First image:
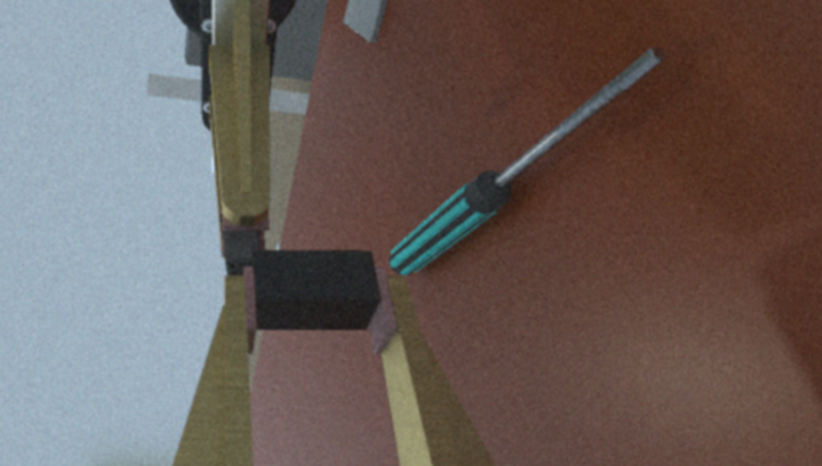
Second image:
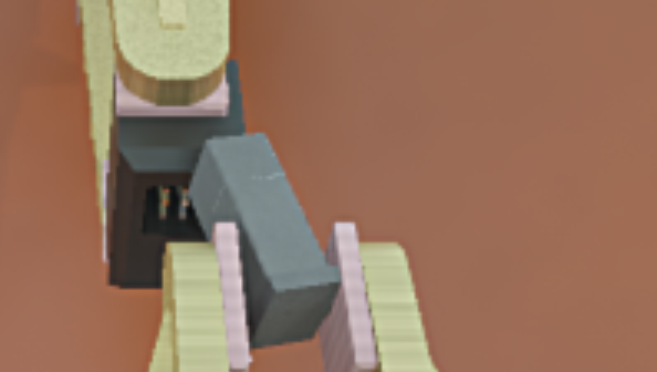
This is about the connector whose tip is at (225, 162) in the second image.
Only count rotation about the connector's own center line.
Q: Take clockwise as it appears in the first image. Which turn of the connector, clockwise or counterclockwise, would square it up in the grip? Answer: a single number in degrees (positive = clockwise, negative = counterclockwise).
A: 8
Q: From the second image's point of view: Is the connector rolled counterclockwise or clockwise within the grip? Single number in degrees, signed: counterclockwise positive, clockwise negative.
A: -8
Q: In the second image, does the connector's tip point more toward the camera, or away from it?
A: Away
